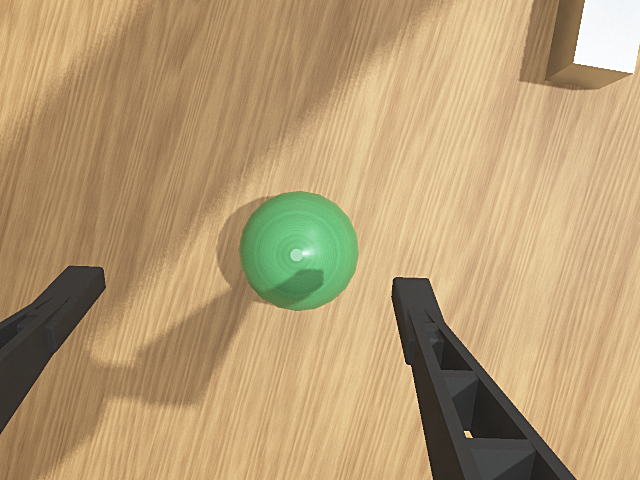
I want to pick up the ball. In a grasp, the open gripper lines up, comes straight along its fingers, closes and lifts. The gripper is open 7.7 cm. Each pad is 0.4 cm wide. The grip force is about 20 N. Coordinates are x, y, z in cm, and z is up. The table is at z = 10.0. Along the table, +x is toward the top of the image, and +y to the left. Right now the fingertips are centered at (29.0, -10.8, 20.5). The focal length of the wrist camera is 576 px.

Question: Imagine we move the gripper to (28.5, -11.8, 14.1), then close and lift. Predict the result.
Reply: It slips out of the fingers as they lift.

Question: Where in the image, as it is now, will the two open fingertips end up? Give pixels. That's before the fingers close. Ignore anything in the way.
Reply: (195, 271) and (397, 278)

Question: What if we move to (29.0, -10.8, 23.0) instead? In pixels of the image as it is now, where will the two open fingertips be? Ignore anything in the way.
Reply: (64, 289) and (405, 301)

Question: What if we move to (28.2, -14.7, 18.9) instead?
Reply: (259, 298) and (517, 307)

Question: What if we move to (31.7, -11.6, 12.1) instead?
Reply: (199, 189) and (386, 196)

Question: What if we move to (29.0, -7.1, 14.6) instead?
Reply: (65, 260) and (272, 268)
